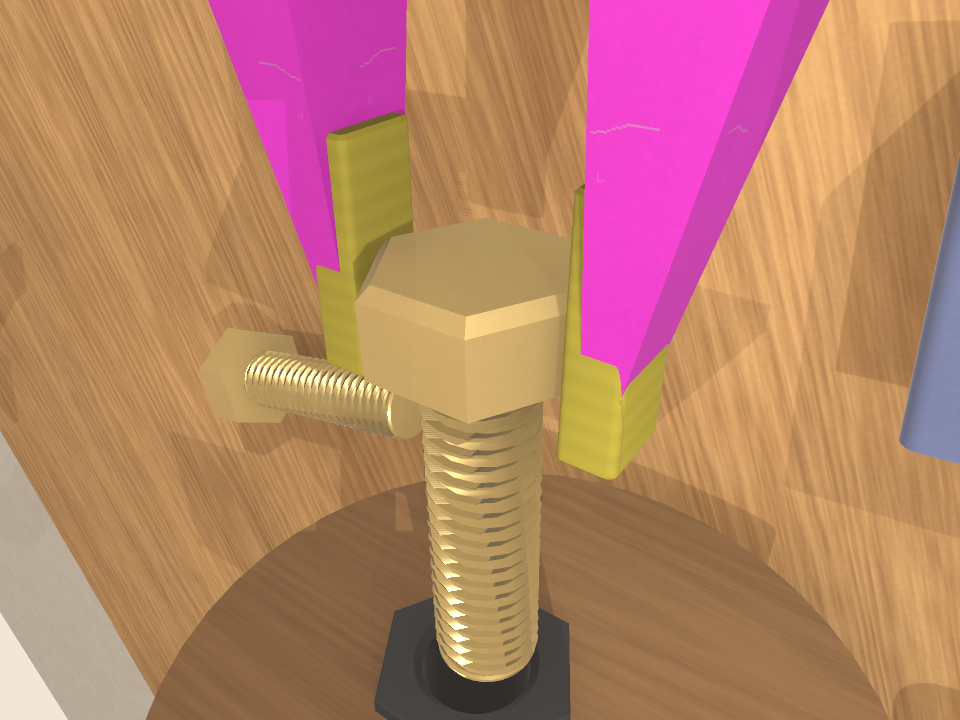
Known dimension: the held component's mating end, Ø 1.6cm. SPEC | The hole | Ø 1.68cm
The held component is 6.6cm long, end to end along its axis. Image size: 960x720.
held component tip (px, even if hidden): (487, 640)
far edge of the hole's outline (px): (476, 614)
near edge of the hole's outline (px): (476, 708)
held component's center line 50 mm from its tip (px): (480, 377)
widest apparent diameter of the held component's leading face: 92 px
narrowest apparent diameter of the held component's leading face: 78 px
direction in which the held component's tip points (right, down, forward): [0.02, 0.84, 0.54]
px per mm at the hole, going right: 6.5
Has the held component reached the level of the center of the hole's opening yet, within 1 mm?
yes
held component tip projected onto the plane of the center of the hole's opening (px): (487, 641)
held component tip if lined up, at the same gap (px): (476, 657)
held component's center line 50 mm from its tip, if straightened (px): (489, 374)
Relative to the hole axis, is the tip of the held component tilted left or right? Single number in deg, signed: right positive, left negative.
1
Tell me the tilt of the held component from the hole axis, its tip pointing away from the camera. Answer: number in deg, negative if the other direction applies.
1
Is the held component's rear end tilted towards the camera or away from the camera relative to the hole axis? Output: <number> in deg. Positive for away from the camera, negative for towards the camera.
-1
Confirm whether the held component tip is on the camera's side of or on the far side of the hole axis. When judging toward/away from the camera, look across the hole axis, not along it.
far side
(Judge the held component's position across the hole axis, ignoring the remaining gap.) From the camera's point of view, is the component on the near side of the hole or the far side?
The far side.
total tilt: 1°
